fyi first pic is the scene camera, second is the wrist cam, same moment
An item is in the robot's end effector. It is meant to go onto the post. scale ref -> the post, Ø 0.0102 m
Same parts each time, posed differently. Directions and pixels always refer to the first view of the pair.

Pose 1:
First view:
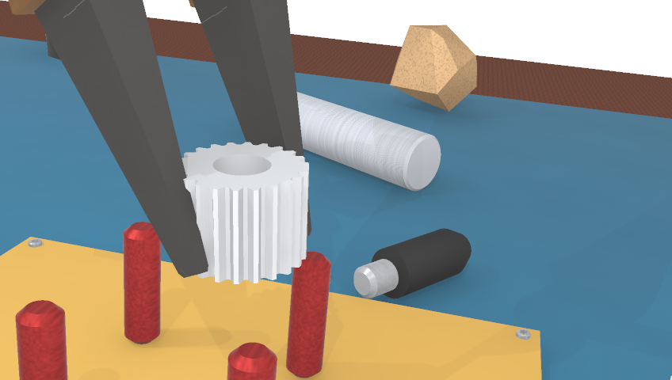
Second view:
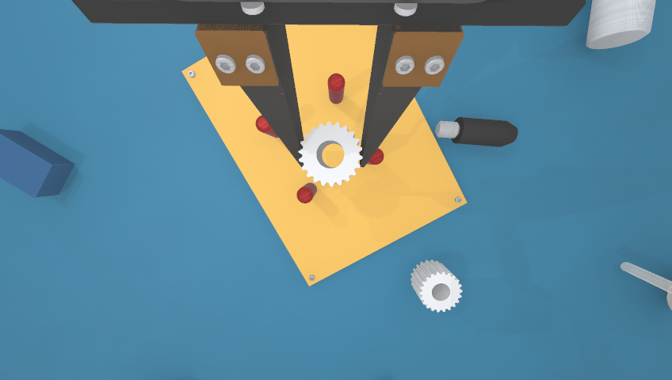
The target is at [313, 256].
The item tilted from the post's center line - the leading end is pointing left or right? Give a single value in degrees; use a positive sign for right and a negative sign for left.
+3

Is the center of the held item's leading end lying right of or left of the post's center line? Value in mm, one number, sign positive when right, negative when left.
-18
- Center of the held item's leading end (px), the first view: [242, 251]
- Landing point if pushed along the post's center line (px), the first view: [241, 283]
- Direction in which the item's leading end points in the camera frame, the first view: [-0.04, 0.92, 0.39]
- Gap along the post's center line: 8 mm

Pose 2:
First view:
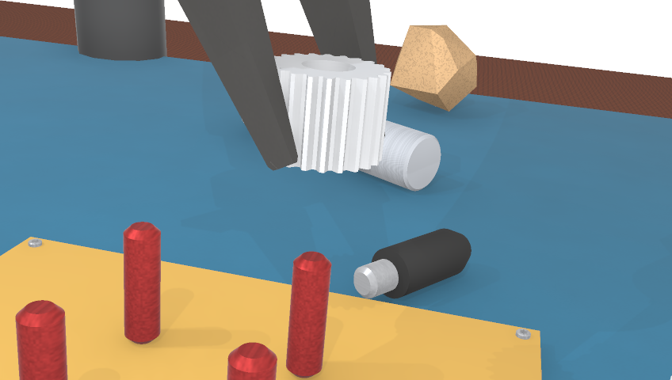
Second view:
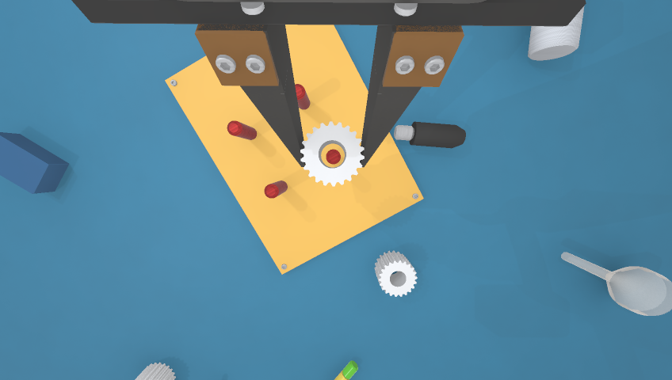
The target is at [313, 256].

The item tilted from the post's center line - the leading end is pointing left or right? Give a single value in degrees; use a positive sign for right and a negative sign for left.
0

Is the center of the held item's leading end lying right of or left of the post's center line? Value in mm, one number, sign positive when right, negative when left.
0
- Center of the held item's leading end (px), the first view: [321, 153]
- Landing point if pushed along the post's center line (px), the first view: [313, 256]
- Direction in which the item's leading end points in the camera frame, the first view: [-0.08, 0.94, 0.34]
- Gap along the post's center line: 29 mm
